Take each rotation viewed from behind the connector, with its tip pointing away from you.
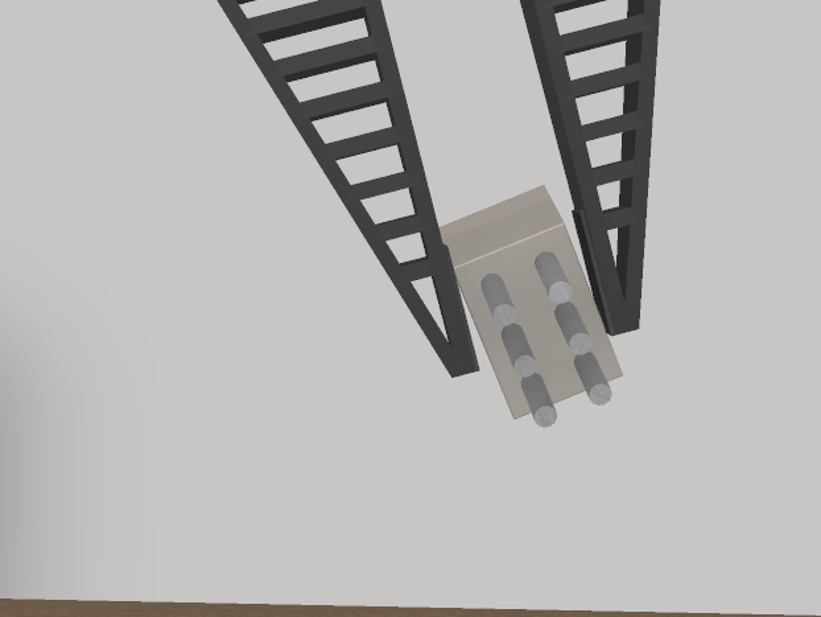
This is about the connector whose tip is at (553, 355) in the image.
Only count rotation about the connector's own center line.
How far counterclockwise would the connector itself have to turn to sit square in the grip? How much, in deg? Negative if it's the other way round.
8

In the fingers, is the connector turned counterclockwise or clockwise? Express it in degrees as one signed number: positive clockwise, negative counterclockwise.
8
